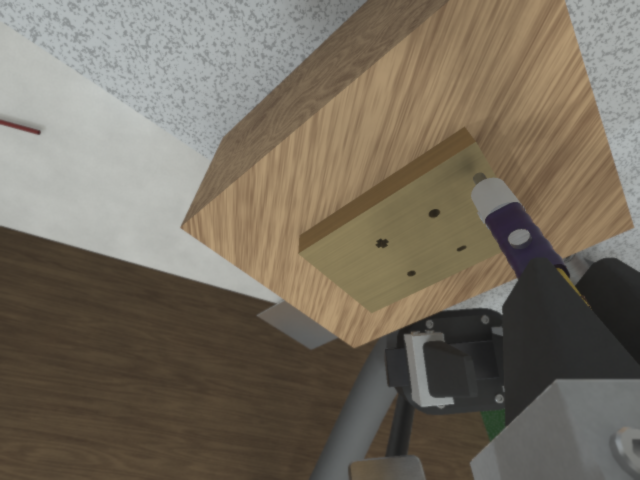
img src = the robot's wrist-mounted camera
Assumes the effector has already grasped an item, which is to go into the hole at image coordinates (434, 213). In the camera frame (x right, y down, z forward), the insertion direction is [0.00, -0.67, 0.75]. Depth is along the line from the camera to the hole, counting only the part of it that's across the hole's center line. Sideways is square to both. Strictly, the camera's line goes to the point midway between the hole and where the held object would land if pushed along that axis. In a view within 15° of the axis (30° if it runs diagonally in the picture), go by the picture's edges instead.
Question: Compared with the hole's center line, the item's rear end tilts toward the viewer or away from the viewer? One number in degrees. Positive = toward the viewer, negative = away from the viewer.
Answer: 2
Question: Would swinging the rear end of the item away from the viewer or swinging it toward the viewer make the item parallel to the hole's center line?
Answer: Away
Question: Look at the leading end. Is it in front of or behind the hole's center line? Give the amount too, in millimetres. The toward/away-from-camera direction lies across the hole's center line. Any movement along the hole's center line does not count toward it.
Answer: 9 mm in front
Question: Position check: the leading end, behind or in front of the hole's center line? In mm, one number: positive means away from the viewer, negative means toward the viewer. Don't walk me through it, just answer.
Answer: -9
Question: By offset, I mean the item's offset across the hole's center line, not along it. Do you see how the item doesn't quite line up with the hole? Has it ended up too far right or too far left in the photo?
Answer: It's ended up too far right.
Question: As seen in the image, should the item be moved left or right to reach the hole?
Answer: Left
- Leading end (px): [478, 177]
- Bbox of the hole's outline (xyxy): [428, 209, 440, 218]
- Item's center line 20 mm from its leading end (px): [502, 213]
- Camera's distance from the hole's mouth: 13.2 cm
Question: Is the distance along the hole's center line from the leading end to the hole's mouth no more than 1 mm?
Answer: No
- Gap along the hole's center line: 4 mm
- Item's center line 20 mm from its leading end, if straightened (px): [503, 215]
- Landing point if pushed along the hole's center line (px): [474, 171]
